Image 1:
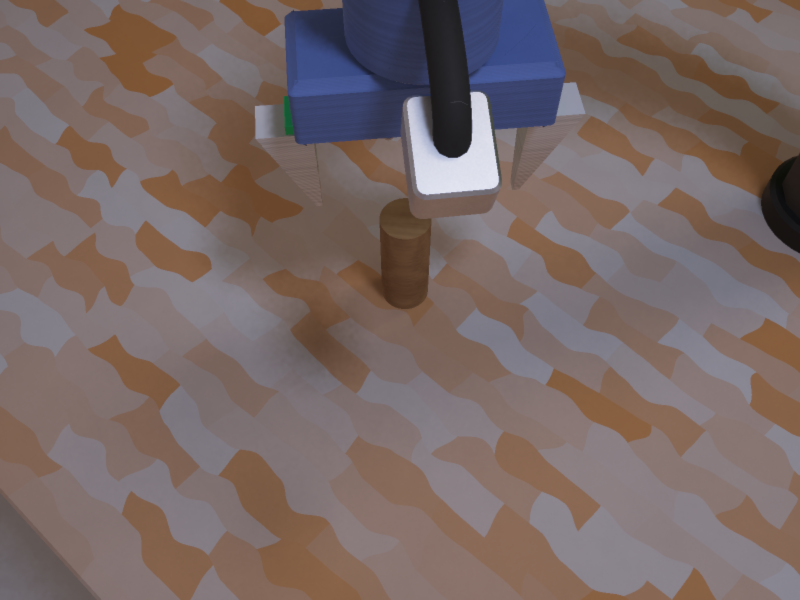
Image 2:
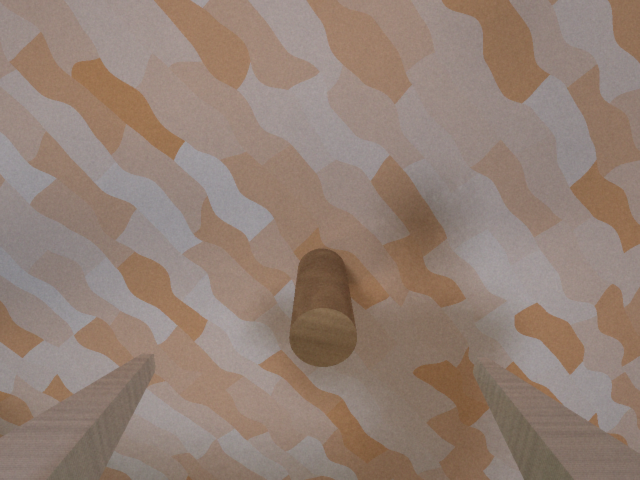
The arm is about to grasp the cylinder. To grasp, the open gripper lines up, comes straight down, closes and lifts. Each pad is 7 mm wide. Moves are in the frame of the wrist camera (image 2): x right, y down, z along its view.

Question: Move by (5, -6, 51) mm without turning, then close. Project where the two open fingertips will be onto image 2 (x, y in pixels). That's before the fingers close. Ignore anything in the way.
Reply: (212, 313) and (440, 316)

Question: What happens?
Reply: The fingers miss it, and close on air.
